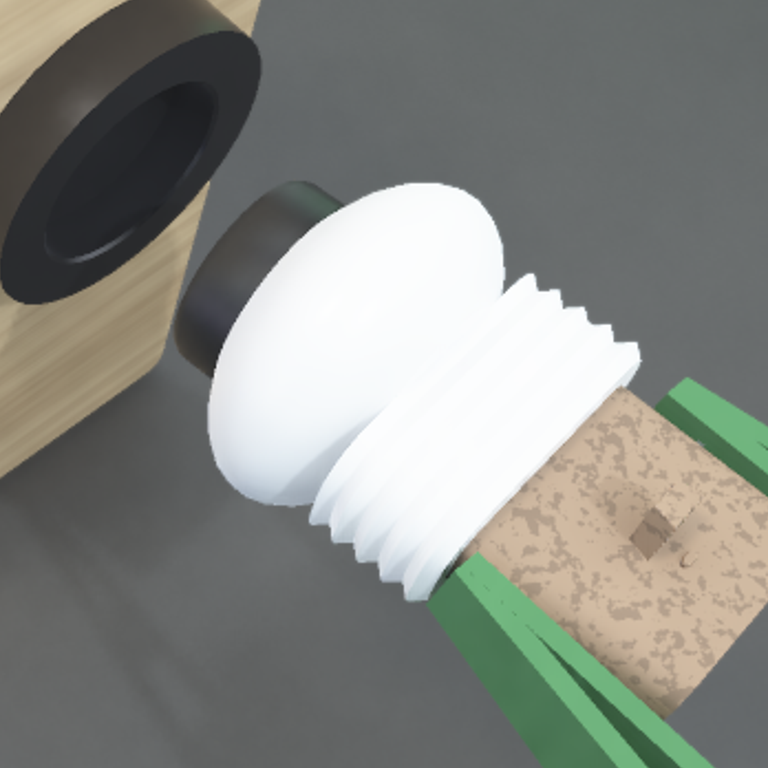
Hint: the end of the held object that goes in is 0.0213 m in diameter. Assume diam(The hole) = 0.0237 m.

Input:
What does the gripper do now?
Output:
Swing the held object's rear end 7° down in the image, pivoting on its leading end. Shift the held object 0.1 cm down in the image and 0.2 cm away from the camera. Then push it straight in.
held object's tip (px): (241, 267)
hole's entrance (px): (132, 176)
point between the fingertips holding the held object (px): (557, 490)
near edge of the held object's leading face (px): (216, 243)
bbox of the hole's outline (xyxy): [47, 84, 215, 260]
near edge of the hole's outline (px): (98, 144)
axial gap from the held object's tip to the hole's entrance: 1.6 cm
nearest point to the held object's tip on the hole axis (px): (238, 277)
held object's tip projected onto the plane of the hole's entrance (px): (133, 164)
